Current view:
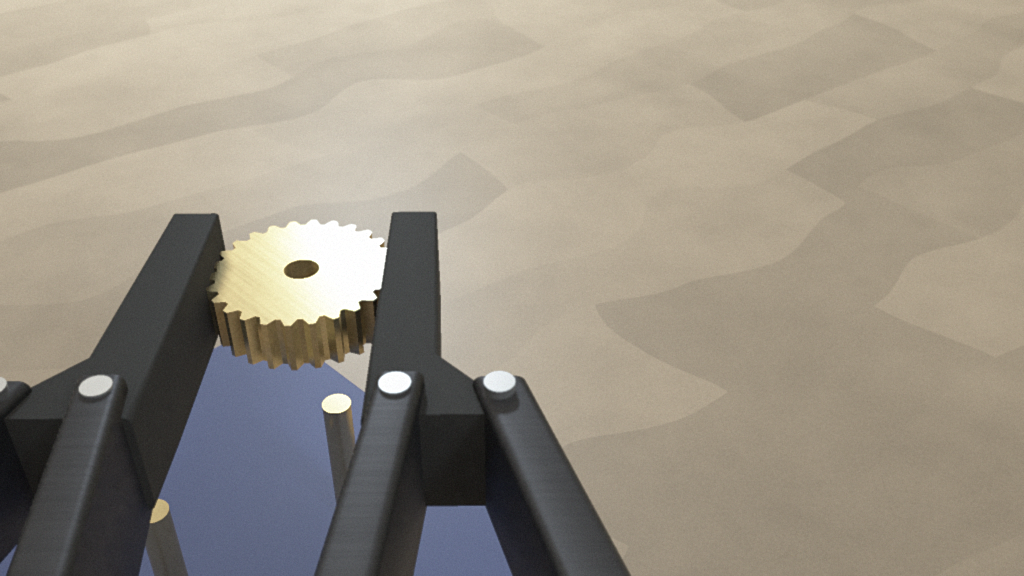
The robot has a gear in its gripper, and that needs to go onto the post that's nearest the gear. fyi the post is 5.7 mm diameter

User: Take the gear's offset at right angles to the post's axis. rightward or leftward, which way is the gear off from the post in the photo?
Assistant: leftward
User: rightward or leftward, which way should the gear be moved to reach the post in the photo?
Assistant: rightward
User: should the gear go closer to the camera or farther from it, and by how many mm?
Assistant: closer to the camera, 2.4 mm
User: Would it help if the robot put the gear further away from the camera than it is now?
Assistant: No
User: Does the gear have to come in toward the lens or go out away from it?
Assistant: in
